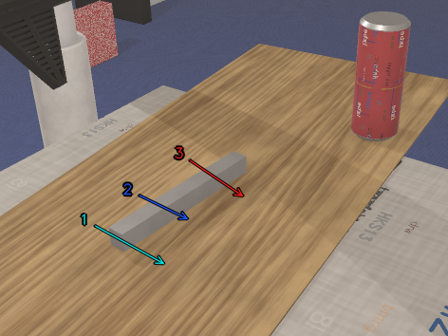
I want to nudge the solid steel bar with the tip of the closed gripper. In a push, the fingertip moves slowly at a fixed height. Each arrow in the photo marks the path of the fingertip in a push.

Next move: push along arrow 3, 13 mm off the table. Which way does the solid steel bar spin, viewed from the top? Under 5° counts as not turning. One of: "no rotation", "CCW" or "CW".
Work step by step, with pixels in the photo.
The push goes from (190, 160) to (242, 195).
In the photo, it goes mostly right.
The center of mass is at (183, 197).
The push's line passes above the center of mass.
Pushing right, above the center of mass, turns it clockwise.
Answer: CW
